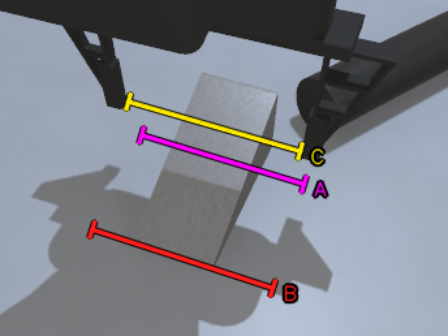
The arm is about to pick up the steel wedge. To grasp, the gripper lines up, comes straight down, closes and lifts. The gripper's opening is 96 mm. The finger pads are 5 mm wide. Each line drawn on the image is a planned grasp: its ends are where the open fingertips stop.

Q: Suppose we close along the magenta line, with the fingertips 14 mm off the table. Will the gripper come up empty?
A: No.
